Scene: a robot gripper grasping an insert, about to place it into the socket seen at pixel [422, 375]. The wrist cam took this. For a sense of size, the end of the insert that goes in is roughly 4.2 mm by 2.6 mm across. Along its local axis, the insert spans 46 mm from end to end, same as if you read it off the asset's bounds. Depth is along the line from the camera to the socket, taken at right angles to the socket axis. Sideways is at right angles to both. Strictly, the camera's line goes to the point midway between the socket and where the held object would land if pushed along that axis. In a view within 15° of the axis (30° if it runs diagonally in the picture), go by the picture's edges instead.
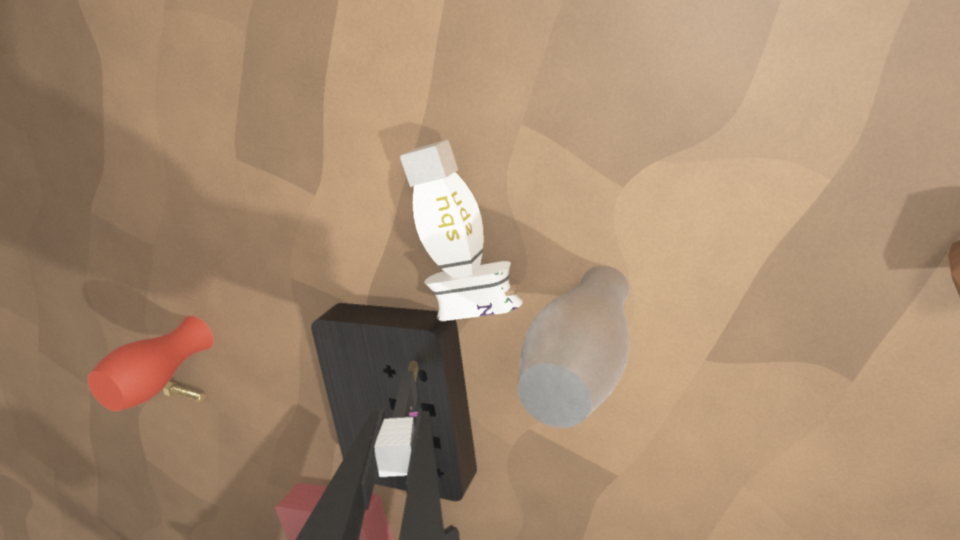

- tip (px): [413, 365]
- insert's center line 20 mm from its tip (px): [406, 402]
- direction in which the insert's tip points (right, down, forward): [0.01, -0.41, 0.91]
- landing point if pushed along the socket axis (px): [416, 362]
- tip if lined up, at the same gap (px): [420, 378]
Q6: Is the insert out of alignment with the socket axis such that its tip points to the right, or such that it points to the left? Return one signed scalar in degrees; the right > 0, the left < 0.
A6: -16
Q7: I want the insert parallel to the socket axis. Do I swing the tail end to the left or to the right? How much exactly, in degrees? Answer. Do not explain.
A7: 16° left
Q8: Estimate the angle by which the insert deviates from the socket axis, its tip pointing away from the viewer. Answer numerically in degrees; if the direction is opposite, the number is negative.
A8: 13
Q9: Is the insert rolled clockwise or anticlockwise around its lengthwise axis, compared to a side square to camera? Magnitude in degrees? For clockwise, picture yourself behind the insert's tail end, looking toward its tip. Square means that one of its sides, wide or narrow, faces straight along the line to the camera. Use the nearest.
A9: 17° anticlockwise
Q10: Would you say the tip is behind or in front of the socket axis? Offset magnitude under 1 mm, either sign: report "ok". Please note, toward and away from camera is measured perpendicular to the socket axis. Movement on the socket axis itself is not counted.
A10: in front
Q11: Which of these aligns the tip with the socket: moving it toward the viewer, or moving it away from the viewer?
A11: away
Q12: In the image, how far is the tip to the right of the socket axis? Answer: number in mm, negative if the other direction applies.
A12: -4.5
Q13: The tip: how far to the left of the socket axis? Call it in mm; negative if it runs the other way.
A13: 4.5
